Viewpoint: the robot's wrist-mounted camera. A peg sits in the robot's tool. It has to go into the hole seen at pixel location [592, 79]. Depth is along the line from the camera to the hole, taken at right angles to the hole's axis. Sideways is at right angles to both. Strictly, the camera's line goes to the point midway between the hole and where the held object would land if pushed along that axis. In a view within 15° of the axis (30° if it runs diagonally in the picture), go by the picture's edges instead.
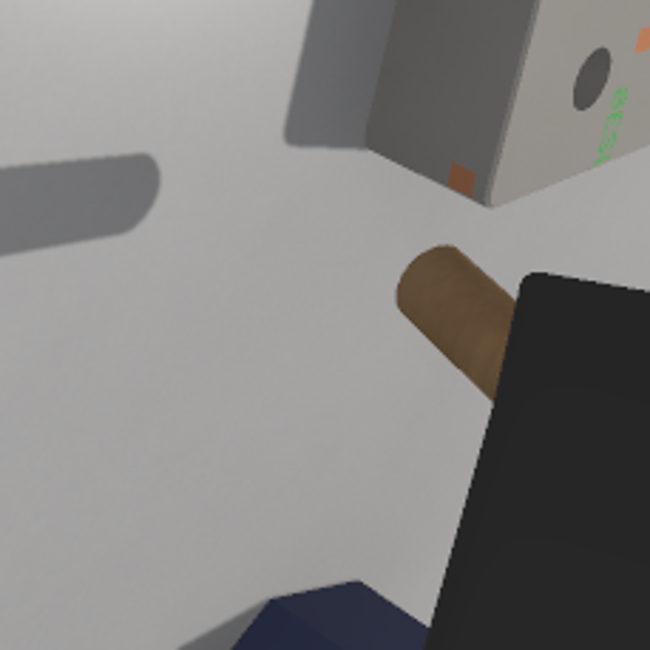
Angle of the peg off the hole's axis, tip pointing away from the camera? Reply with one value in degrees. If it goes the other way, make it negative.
13.0
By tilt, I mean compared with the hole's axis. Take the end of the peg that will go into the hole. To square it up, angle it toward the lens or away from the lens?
Toward the lens
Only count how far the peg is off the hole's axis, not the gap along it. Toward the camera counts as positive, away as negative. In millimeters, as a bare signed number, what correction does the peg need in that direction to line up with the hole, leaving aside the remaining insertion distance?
-23.3
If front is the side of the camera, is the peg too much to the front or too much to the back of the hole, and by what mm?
Too much to the front, 23.3 mm.
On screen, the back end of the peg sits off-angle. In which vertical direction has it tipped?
Down
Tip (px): (426, 277)
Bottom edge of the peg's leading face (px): (407, 306)
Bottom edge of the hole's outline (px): (577, 110)
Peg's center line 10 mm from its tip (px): (482, 329)
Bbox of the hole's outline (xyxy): [572, 47, 610, 111]
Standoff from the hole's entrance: 3.9 mm
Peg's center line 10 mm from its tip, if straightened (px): (502, 317)
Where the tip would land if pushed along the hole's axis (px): (398, 261)
